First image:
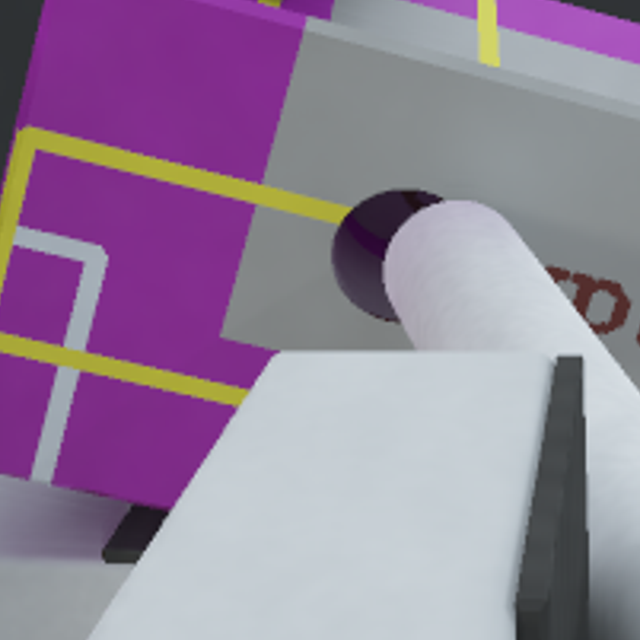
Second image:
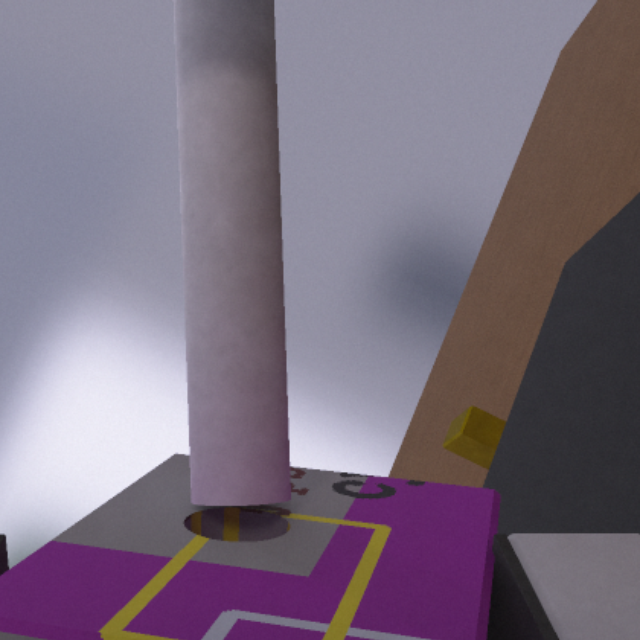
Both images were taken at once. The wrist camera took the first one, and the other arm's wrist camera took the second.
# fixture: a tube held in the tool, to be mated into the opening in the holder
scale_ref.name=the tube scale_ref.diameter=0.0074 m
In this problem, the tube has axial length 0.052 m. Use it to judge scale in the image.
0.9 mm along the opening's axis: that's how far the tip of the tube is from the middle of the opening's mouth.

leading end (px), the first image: [453, 267]
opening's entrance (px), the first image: [404, 256]
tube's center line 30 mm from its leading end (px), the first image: [610, 510]
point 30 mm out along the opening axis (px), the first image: [386, 557]
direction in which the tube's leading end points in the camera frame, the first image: [-0.31, -0.24, 0.92]
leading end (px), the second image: [241, 500]
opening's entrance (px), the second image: [237, 523]
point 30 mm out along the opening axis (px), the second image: [255, 84]
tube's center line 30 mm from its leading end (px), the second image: [226, 92]
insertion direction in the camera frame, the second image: [-0.04, 0.97, 0.22]
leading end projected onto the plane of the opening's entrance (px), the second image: [240, 512]
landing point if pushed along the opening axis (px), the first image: [453, 260]
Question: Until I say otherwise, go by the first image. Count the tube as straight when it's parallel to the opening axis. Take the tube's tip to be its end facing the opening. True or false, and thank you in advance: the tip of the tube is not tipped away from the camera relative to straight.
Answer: False
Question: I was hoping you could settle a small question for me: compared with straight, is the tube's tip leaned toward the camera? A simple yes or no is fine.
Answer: No
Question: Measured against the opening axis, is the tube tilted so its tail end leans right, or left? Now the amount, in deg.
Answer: right, 12°
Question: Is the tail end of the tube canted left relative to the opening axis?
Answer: no
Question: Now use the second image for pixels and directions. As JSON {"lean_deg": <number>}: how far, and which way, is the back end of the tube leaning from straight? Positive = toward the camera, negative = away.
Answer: {"lean_deg": -12}
